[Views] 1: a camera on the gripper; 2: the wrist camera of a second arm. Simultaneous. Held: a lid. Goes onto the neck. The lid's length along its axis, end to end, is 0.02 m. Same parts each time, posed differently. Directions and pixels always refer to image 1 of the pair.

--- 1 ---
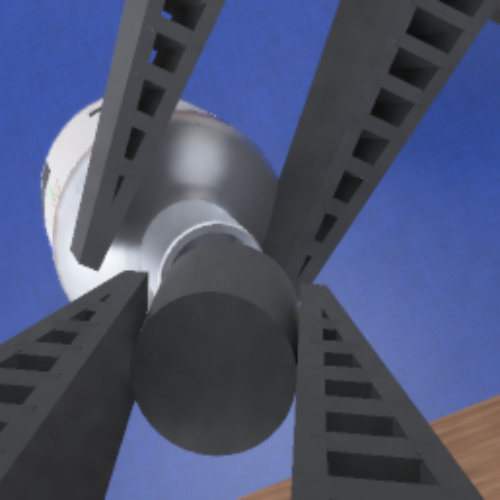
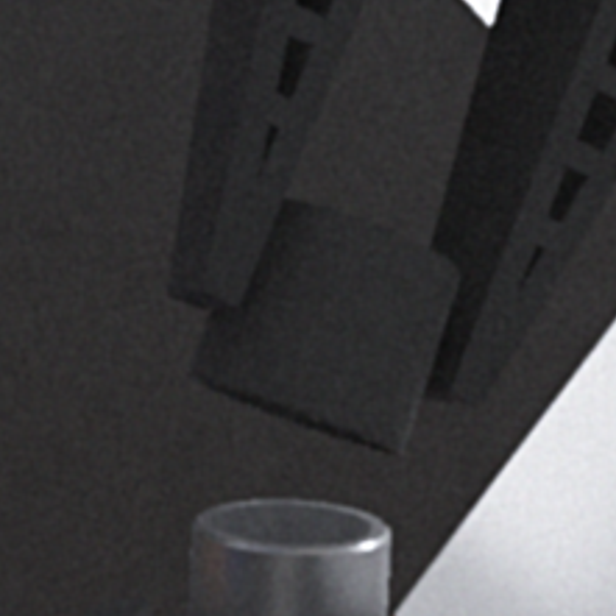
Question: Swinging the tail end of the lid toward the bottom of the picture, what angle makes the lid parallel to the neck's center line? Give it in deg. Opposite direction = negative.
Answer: -6
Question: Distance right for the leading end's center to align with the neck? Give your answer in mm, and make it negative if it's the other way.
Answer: +0.3
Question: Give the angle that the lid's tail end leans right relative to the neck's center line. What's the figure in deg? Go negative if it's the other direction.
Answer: -20

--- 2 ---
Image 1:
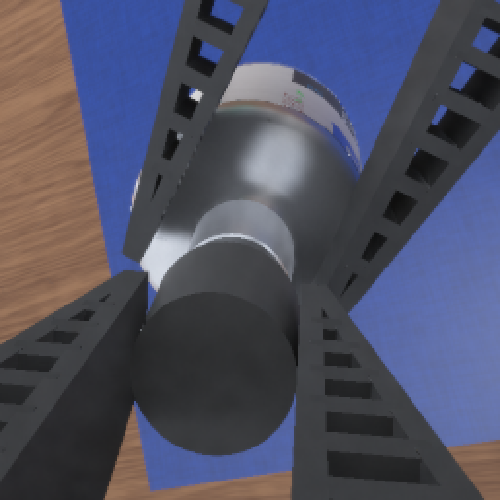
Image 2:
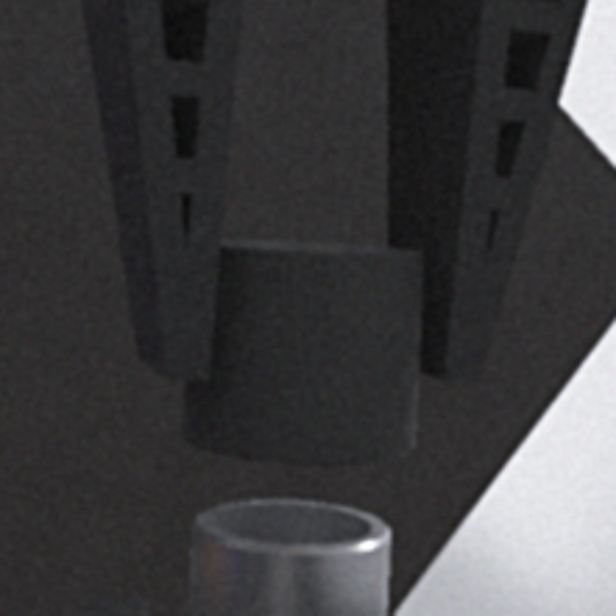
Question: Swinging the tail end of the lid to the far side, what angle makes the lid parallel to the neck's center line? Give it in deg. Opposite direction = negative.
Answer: 0
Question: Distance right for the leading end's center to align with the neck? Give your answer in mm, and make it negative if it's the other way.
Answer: +0.2
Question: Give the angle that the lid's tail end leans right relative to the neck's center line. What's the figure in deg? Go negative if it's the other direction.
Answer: 0

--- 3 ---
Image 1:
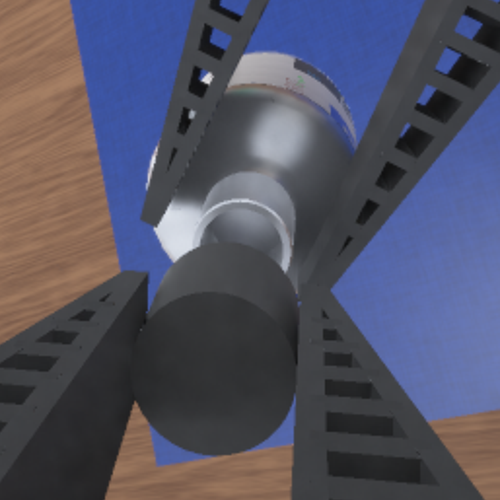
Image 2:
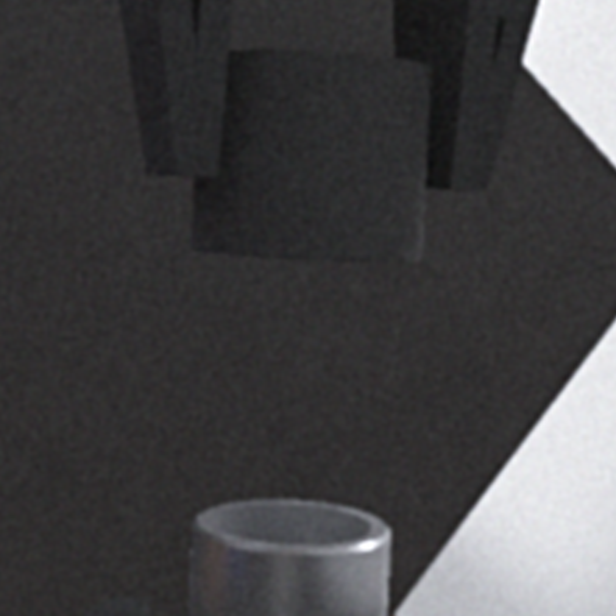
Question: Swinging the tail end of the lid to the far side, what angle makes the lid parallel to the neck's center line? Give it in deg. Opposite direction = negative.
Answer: 0
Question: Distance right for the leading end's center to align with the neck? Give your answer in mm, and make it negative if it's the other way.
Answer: 0.0
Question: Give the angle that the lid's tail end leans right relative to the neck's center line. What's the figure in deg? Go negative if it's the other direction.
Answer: 0
